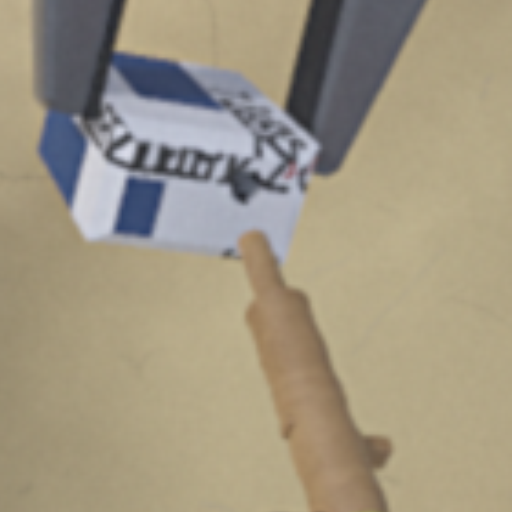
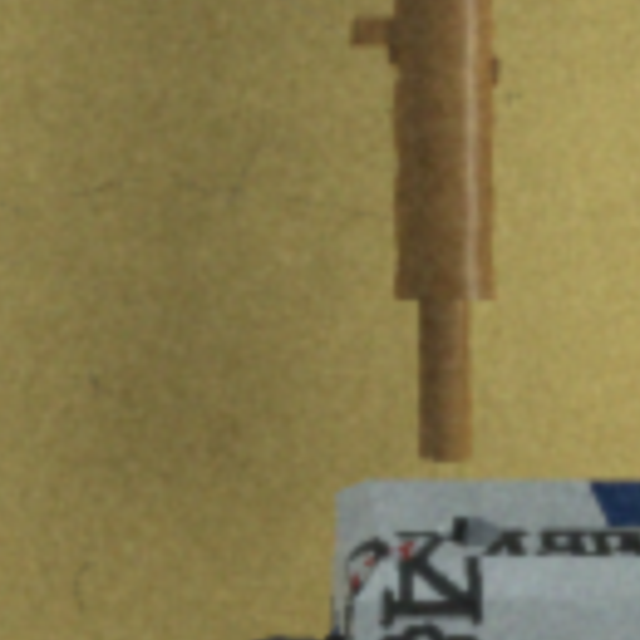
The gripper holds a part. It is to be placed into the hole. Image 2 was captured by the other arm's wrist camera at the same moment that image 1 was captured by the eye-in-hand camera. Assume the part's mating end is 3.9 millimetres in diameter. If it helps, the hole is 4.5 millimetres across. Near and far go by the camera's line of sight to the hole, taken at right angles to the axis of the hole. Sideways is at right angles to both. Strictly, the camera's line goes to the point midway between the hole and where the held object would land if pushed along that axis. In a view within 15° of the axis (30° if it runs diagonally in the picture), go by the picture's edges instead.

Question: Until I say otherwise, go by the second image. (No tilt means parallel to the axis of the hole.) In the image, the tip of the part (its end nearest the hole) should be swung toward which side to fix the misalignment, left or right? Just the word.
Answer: left

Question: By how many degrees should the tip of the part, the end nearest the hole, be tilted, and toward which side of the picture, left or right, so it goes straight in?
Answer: 3° to the left

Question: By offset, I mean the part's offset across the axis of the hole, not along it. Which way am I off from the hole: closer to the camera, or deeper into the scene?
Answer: Deeper into the scene.

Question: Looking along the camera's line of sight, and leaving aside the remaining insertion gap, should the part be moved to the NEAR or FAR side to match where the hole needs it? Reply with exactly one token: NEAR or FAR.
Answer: NEAR

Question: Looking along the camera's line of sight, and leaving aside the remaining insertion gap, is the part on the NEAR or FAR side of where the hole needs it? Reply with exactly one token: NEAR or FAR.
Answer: FAR

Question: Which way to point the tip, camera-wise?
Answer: Away from the camera.

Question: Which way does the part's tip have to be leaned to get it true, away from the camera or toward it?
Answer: Away

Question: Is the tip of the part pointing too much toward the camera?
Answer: Yes

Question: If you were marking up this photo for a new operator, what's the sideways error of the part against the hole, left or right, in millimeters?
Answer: Left, 2.1 mm

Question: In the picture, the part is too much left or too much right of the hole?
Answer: Too much left

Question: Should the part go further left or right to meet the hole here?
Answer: right
